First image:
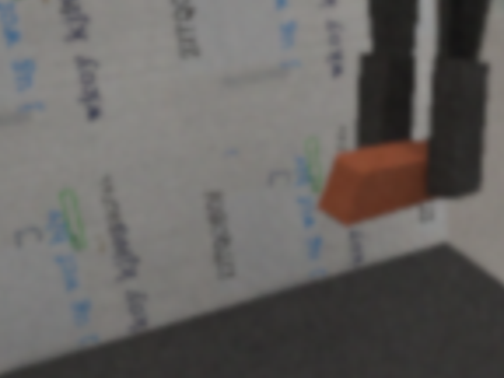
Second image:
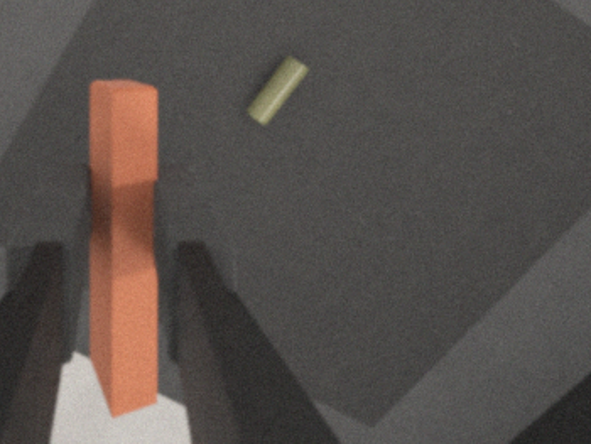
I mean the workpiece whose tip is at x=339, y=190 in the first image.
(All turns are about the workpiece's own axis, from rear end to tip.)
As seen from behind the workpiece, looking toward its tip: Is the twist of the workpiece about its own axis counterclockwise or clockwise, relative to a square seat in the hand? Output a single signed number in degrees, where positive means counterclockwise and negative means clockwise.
20
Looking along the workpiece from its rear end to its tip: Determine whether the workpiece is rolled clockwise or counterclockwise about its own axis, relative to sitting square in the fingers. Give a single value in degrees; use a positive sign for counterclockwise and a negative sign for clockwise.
20
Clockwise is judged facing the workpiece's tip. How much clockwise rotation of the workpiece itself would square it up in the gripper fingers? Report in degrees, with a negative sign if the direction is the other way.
-20
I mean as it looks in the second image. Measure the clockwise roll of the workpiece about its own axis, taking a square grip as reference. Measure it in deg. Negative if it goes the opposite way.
-20
